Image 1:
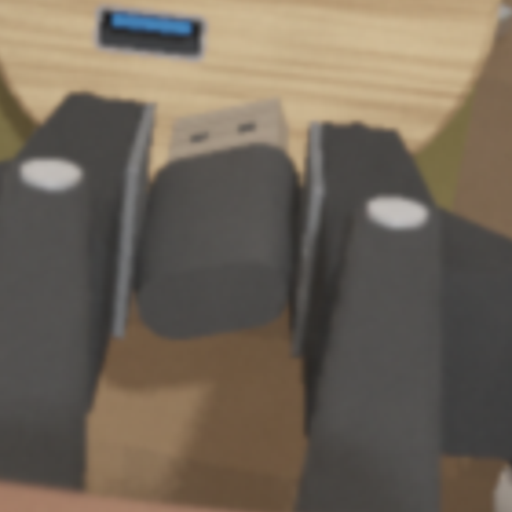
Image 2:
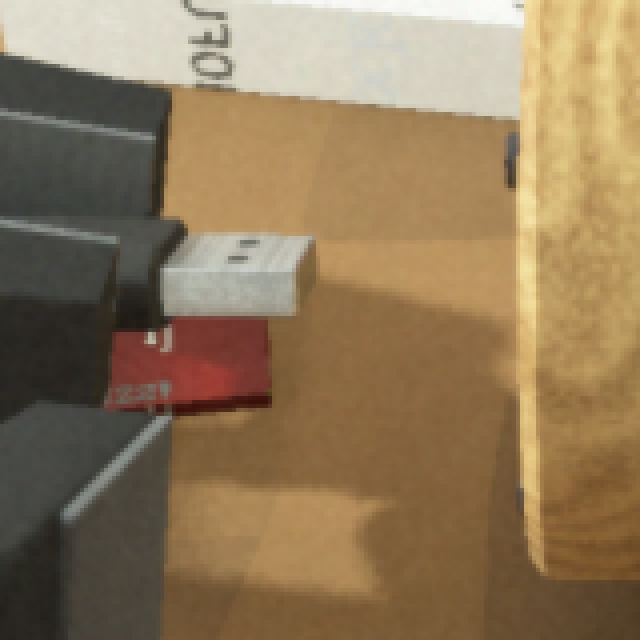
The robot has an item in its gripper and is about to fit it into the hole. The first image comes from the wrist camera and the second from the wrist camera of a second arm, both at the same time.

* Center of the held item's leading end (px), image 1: (231, 124)
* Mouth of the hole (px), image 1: (150, 33)
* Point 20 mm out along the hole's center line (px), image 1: (131, 112)
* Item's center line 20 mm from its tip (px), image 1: (220, 225)
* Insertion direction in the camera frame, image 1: [0.04, -0.39, 0.92]
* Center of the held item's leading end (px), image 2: (307, 275)
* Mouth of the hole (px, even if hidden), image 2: (547, 213)
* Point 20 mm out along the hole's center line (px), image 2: (337, 211)
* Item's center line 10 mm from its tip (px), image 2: (196, 274)
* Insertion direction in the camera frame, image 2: [1.00, 0.01, 0.04]
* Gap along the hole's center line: 0.0213 m
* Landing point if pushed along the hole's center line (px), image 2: (541, 277)
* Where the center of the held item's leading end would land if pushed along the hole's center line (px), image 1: (241, 38)
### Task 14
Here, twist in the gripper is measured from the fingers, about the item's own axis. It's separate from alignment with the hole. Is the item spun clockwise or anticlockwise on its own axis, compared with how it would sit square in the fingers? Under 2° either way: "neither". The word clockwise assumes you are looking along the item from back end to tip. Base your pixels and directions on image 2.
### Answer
Anticlockwise
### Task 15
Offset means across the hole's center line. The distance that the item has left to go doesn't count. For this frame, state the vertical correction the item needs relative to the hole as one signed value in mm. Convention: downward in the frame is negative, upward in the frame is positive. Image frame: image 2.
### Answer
+6.0 mm
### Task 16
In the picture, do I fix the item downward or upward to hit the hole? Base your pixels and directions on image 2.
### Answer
Fix it upward in the picture.
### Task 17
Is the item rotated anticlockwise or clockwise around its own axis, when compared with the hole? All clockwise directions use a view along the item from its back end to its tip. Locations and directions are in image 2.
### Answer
Anticlockwise
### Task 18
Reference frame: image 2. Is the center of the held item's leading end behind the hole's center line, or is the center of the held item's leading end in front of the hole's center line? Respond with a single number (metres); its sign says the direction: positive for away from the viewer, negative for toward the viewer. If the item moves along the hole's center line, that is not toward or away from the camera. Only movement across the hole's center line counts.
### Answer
-0.0094
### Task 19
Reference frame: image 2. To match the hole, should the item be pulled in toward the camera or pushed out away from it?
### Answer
Pushed out
